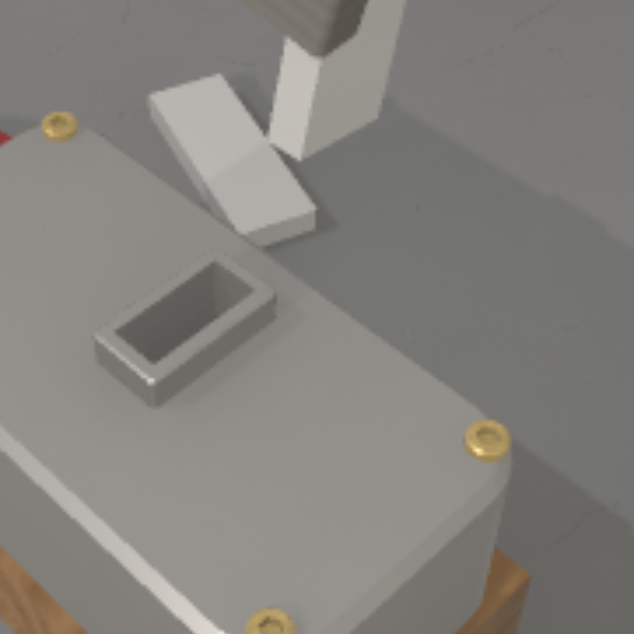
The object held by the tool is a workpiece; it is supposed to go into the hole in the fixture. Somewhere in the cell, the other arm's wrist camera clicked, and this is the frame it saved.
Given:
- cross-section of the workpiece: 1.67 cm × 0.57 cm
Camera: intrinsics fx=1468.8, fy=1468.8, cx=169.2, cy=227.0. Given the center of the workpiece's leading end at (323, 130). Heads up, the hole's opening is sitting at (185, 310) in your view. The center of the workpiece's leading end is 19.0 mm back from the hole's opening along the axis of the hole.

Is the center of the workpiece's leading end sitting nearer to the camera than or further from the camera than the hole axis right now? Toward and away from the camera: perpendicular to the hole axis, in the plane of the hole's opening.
further
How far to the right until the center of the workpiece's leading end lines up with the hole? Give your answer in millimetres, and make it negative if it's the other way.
-18.4
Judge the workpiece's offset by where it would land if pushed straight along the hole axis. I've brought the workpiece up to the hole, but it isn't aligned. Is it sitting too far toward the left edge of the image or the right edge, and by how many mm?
The right edge, 18.4 mm
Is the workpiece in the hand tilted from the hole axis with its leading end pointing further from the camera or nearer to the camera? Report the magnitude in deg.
nearer, 7.8°
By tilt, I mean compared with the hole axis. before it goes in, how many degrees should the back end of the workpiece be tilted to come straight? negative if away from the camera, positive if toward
+7.8°
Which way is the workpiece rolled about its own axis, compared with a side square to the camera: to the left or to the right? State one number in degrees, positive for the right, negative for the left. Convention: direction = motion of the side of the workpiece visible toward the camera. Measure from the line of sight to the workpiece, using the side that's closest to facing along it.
-32.6
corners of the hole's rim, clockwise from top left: (113, 331), (215, 260), (255, 290), (153, 365)
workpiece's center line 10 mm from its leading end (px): (336, 66)
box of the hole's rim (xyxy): [113, 260, 255, 365]
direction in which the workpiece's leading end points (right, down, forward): [-0.11, 0.79, 0.61]
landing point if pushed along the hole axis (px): (318, 230)
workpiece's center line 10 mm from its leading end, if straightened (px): (326, 72)
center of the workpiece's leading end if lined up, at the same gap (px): (181, 211)
